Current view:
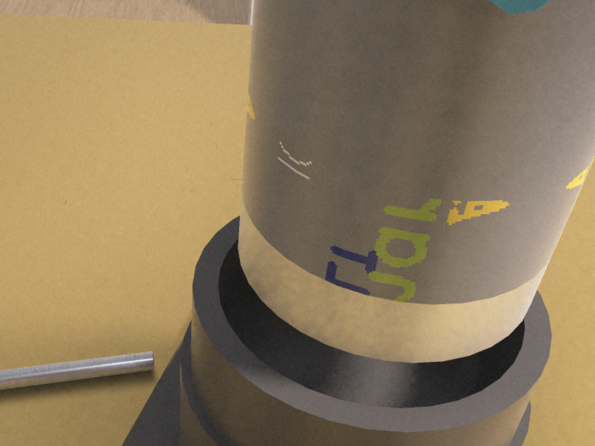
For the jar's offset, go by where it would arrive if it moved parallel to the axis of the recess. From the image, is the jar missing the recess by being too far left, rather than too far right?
No

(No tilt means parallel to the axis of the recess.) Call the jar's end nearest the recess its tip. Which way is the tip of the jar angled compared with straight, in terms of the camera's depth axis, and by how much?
Away from the camera, 2.5°

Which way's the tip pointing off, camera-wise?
Away from the camera.

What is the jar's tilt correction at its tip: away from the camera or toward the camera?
The tip needs 2.5° toward the camera.

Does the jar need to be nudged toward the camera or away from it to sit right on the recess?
Toward it
